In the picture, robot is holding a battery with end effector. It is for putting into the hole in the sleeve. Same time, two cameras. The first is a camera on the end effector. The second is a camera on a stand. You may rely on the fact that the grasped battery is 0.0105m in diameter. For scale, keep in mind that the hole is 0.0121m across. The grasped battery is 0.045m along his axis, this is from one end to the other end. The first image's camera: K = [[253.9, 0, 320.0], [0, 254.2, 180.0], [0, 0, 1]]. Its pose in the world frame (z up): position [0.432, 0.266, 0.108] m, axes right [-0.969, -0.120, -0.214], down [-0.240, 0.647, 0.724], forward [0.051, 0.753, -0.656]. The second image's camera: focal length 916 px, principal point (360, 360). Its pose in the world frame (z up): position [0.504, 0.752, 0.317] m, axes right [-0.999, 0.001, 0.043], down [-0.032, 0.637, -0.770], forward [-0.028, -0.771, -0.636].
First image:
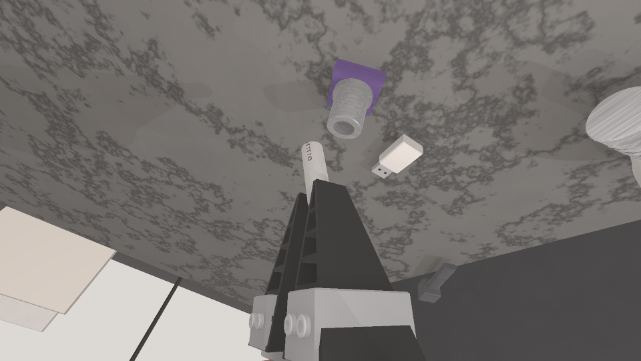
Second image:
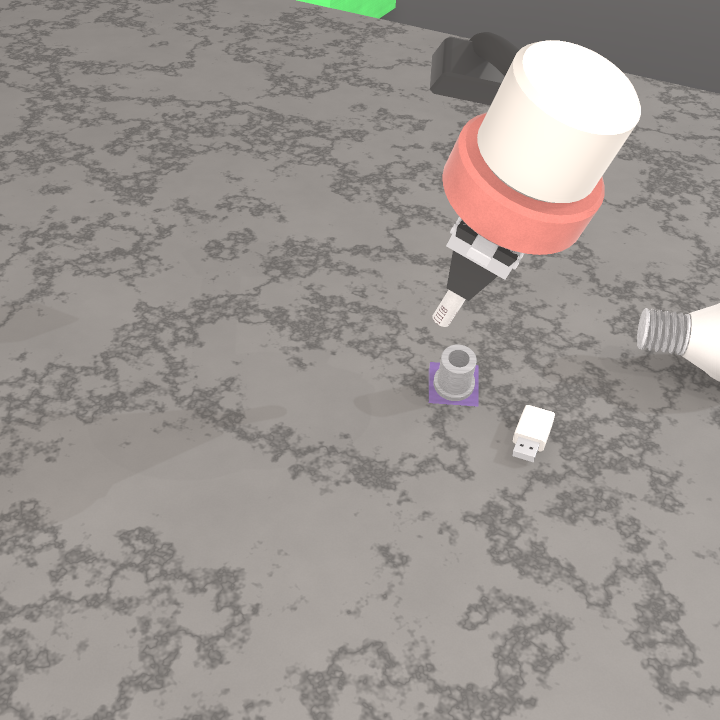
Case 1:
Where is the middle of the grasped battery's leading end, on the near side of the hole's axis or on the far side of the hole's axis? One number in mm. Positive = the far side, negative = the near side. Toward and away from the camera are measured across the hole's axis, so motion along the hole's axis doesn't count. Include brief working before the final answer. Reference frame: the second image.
The second image: tip at (440, 320), hole at (459, 358)
The first image: tip at (311, 148), hole at (343, 128)
Let g be the gap along the axis, d the offset away from the second image's camera, and s the offset to the right in the second image
s ≈ -13.8 mm
In the second image it looks 18.5 mm out along the axis: 0.58 g + 0.81 d + 0.02 s = 18.5
In the first image it looks 13.2 mm out along the axis: 0.79 g - 0.6 d + 0.1 s = 13.2
Solving: g = 23.4 mm, d = 6.5 mm
Answer: 6.5
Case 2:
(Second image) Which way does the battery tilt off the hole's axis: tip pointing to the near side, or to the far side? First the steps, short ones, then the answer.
Tip at (440, 320)
10 mm back along its center line: (448, 307)
If it were straight, that would be at (442, 309)
The difference has a component of 3.8 px to the far side
At about 1.45 px/mm, that's 3.8 / 1.45 = 2.6 mm
Its tail end leans asin(2.6 / 10) = 15° that way, so its tip points to the near side
Answer: Near side
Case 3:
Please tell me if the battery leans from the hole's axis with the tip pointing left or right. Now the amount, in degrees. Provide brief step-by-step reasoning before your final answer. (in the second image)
Tip at (440, 320)
10 mm back along its center line: (448, 307)
If it were straight, that would be at (442, 309)
The difference has a component of 5.9 px right
At about 1.85 px/mm, that's 5.9 / 1.85 = 3.2 mm
Its tail end leans asin(3.2 / 10) = 19° that way, so its tip points left
Answer: 19 degrees left
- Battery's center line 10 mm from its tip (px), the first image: (314, 163)
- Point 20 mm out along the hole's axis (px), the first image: (335, 158)
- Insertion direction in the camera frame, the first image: [0.25, -0.87, 0.43]
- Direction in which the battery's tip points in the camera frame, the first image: [-0.13, -0.80, 0.59]
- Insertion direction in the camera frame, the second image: [-0.03, 0.57, 0.82]
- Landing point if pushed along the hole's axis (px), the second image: (436, 345)
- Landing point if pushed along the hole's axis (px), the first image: (323, 112)
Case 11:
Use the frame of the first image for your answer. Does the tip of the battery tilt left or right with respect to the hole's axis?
Left
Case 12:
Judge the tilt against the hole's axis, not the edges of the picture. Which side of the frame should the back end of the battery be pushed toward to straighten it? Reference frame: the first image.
Left
